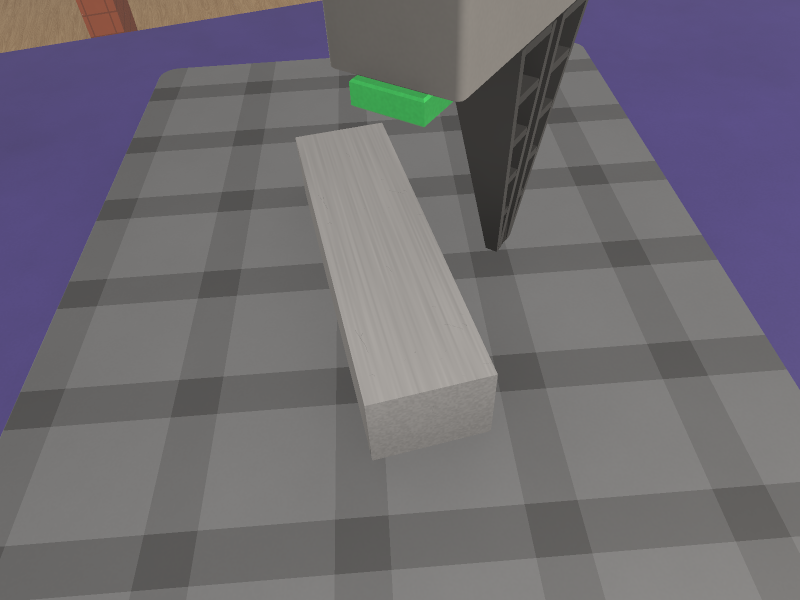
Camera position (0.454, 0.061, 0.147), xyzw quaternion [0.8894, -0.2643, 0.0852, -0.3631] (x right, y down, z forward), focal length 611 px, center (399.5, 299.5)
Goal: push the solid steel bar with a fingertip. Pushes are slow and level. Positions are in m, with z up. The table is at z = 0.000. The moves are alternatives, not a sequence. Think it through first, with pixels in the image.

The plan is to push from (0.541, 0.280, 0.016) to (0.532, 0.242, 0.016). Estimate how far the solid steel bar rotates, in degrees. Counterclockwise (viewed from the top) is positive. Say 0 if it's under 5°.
Center of mass: (378, 261)
Path: (310, 119) to (334, 169)
The line of the push goes through the center of mass.
That leaves almost no lever to turn it.
Answer: 0

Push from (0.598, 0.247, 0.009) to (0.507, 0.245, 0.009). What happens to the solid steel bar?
Center of mass: (378, 261)
Path: (468, 125) to (274, 202)
Looking along the push, its line passes 0.054 m right of the center of mass.
Pushing on the right turns it counterclockwise.
Answer: It slides, and turns counterclockwise by about 35° (seen from above).
